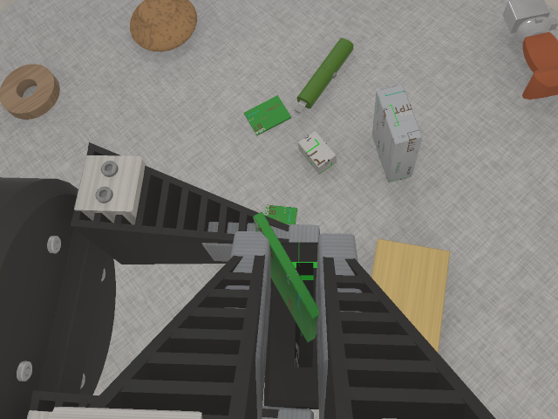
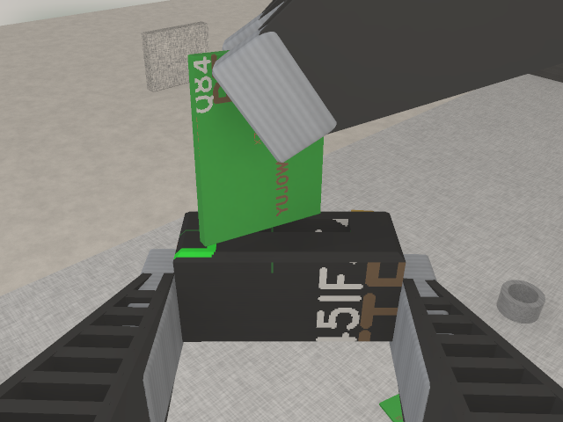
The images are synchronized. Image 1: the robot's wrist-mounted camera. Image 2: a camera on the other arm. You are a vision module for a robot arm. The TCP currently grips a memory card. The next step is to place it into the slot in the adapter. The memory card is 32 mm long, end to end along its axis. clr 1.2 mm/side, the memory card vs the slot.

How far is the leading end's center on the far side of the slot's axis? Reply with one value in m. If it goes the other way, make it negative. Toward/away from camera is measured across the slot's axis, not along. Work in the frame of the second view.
-0.0042
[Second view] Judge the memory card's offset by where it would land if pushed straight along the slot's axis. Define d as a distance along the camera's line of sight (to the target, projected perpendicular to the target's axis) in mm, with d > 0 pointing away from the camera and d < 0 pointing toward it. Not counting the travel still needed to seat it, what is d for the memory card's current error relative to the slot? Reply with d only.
-4.2
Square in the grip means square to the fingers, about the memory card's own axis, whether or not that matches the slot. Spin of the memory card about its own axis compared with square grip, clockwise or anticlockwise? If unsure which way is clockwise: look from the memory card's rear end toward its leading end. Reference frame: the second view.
Anticlockwise
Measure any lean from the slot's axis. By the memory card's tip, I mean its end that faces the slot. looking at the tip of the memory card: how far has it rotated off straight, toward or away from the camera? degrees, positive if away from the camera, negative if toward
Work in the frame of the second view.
-5.7°
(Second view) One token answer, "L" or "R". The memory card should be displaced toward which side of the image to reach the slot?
R
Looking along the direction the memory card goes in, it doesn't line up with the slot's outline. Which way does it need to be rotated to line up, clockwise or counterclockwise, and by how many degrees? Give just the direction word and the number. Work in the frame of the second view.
clockwise 30.8
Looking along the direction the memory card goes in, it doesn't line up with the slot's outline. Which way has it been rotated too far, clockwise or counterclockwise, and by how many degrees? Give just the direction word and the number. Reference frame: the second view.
counterclockwise 30.8
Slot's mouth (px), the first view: [304, 313]
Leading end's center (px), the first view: [287, 297]
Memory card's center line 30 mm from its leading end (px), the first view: [286, 265]
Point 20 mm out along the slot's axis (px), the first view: [297, 295]
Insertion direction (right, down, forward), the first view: [0.13, 0.38, 0.92]
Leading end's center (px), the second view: [263, 227]
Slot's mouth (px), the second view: [280, 225]
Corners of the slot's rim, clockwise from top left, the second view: [213, 218], [348, 218], [351, 232], [210, 232]
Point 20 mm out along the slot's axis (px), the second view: [282, 129]
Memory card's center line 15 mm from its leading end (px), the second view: [262, 150]
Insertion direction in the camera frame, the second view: [-0.01, 0.85, 0.53]
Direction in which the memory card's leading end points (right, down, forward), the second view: [0.00, 0.89, 0.45]
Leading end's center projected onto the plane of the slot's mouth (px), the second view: [263, 238]
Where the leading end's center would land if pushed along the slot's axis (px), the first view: [288, 300]
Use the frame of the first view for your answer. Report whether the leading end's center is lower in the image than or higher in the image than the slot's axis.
Higher
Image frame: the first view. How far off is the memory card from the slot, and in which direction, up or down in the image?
3.5 mm up
